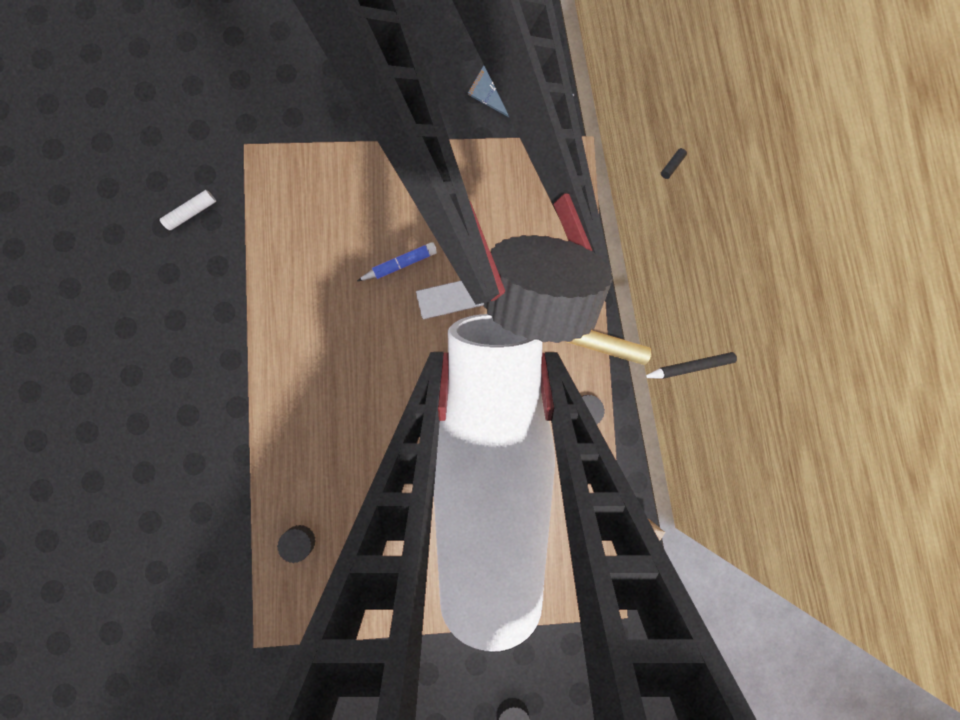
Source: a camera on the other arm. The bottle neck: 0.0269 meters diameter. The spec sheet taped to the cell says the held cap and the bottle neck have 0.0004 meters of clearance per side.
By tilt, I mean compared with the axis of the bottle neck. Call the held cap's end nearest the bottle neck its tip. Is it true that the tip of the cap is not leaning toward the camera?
Yes
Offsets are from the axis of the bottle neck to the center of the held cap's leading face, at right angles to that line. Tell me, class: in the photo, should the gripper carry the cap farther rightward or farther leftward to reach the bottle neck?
It should carry it farther leftward.
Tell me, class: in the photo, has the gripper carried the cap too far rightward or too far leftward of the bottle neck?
It has carried it too far rightward.
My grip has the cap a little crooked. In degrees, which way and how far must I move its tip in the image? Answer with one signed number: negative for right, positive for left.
-8.1°
